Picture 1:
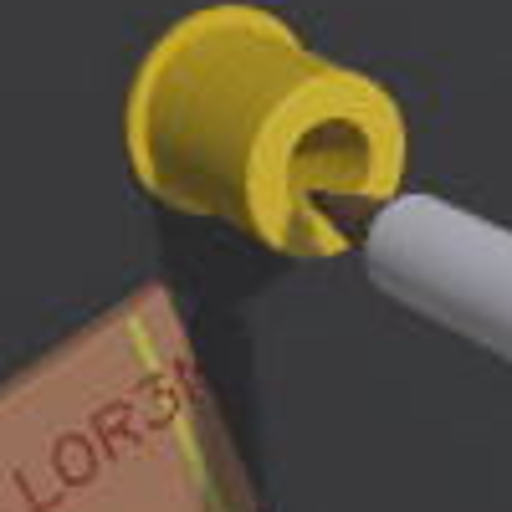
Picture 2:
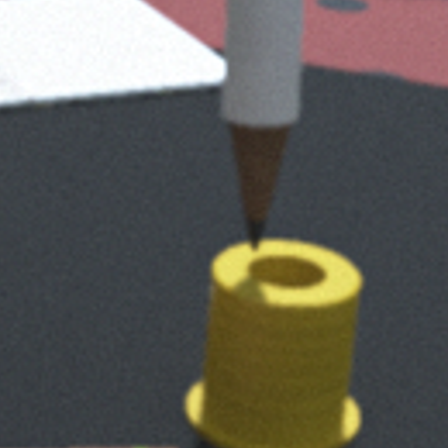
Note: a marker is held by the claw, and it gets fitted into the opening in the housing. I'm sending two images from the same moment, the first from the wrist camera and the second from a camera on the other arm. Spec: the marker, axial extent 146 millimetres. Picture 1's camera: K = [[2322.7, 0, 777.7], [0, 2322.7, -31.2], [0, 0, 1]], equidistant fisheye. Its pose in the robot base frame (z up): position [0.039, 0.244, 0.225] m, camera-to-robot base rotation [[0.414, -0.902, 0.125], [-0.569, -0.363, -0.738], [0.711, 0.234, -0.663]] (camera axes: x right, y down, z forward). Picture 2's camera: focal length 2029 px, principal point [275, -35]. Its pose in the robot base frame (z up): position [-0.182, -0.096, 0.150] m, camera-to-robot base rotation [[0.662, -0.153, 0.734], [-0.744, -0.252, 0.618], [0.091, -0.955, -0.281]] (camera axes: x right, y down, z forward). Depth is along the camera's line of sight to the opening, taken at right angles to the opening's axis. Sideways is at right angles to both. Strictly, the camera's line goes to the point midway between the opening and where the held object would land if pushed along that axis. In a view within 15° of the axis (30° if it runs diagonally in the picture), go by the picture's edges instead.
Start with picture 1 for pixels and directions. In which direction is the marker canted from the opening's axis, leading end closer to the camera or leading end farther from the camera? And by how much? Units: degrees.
farther, 5 degrees

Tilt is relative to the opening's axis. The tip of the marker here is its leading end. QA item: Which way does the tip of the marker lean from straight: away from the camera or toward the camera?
The tip leans 5° away from the camera.

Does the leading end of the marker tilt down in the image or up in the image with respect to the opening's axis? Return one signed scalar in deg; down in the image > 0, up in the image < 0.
1

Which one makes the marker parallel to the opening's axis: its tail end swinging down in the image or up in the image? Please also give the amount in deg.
down, 1 degree

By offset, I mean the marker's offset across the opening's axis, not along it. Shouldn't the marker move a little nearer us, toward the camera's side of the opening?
No

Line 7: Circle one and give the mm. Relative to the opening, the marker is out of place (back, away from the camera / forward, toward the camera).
Forward, toward the camera, 3 mm
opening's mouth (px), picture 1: [329, 168]
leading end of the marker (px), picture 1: [308, 193]
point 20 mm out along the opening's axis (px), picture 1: [436, 223]
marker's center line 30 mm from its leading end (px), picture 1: [462, 271]
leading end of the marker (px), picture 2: [254, 249]
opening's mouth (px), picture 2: [286, 271]
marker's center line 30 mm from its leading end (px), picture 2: [262, 50]
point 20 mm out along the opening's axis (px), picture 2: [299, 144]
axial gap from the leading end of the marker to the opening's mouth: 3 mm
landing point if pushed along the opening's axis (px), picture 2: [252, 269]
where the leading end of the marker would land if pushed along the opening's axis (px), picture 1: [293, 185]
